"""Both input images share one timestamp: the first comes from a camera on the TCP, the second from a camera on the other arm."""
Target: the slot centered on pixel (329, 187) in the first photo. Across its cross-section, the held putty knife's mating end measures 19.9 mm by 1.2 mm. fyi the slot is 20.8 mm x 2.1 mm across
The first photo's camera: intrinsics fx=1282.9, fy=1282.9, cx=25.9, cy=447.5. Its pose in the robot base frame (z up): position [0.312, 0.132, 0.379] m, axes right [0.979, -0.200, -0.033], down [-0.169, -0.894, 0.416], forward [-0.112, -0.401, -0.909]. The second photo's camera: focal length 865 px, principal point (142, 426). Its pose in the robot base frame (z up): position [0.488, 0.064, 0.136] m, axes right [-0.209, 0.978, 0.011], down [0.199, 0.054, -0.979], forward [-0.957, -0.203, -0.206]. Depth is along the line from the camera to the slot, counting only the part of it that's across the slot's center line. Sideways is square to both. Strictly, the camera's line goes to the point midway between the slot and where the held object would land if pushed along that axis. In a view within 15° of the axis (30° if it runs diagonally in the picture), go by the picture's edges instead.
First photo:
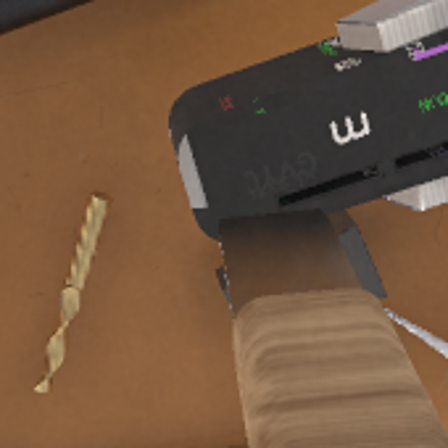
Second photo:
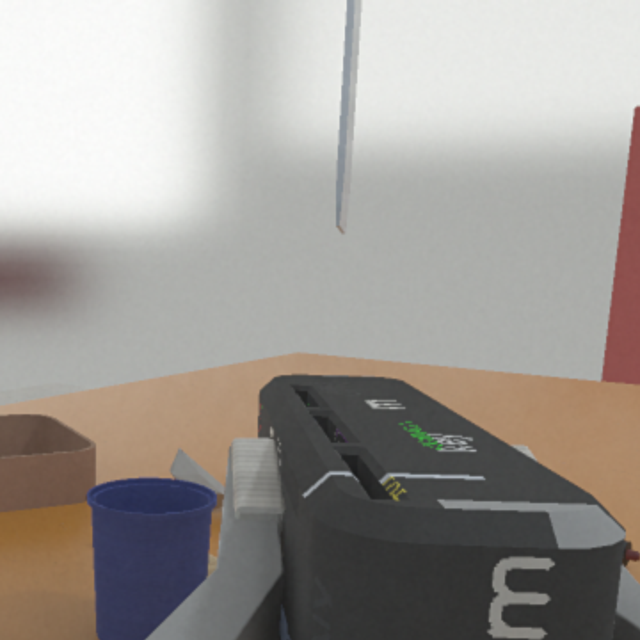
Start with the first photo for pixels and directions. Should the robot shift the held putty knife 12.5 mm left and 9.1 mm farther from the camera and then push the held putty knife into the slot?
No. That move goes the wrong way. Tilt the held putty knife's tail end 2.0 degrees right, pivoting on its leading end. Twist it 12.0 degrees counterclockwise, as seen from its tail end. Move the held putty knife 12.5 mm right and 9.1 mm farther from the camera. Then push it straight in.
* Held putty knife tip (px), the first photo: (269, 215)
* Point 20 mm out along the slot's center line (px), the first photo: (346, 211)
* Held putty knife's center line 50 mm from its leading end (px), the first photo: (296, 298)
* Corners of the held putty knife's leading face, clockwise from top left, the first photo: (220, 218), (318, 208), (318, 211), (221, 222)
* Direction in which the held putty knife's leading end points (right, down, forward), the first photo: [0.09, -0.42, 0.90]
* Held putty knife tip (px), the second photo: (340, 230)
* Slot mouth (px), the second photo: (308, 395)
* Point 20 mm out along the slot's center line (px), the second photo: (315, 265)
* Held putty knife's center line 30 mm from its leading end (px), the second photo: (352, 39)
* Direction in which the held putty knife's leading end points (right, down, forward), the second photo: [-0.03, 0.99, 0.15]
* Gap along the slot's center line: 25.8 mm
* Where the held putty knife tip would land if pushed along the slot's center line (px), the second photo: (332, 383)
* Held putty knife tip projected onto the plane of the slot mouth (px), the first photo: (254, 183)
